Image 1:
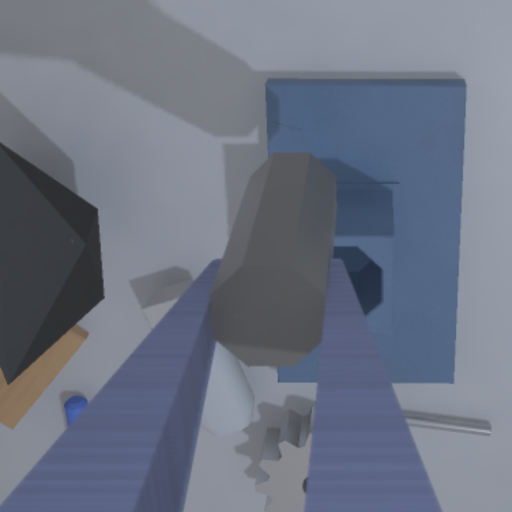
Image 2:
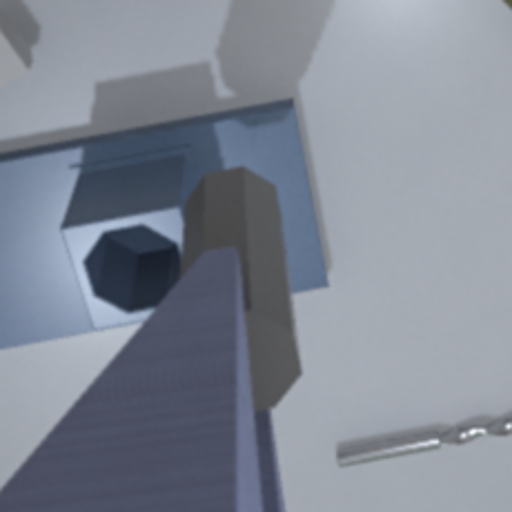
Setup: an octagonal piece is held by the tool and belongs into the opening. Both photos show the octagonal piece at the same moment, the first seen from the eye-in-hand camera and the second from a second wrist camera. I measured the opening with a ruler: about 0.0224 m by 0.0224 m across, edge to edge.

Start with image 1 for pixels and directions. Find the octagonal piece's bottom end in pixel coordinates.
(293, 193)

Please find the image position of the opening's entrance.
(339, 286)

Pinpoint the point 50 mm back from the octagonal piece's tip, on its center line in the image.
(275, 285)

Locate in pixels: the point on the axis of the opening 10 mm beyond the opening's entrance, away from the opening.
(337, 304)

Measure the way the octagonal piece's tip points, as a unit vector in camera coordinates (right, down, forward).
[0.00, -0.38, 0.92]

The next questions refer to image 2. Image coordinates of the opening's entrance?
(135, 269)

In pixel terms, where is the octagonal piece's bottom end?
(234, 210)

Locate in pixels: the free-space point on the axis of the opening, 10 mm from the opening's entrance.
(132, 290)

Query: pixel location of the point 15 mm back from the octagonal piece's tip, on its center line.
(235, 240)

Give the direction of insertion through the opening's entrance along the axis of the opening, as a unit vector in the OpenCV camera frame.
[-0.10, -0.45, 0.89]

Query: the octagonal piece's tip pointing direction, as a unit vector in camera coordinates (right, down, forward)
[-0.10, -0.46, 0.88]

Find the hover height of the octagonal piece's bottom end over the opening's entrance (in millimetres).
1.2 mm

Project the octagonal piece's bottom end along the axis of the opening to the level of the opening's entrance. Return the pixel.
(234, 208)

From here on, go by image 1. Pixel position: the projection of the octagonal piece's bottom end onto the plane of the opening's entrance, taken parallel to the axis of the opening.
(293, 191)

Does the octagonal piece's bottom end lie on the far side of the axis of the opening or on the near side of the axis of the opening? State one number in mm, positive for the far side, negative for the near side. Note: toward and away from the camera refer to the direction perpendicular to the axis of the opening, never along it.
-24.3

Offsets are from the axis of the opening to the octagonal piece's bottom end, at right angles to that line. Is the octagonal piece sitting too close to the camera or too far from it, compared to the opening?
Too close

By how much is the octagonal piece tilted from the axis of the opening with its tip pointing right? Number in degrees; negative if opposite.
-1

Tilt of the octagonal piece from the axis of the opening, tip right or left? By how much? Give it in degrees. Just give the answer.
Left, 1°

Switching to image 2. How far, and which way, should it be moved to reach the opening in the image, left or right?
21.8 mm left

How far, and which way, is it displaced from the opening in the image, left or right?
21.8 mm right
